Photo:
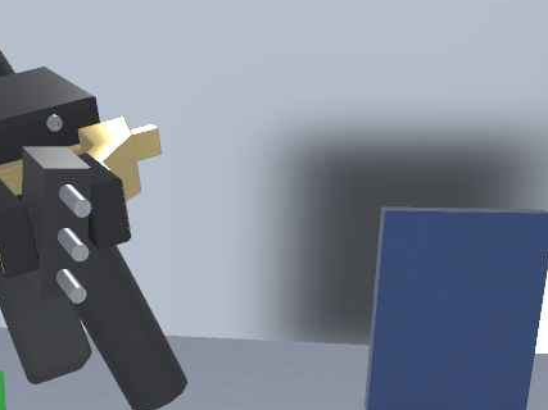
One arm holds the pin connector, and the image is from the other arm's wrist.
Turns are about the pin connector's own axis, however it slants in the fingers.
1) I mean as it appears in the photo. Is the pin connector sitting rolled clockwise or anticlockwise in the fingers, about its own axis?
Clockwise
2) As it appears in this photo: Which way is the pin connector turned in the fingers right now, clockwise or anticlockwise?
Clockwise
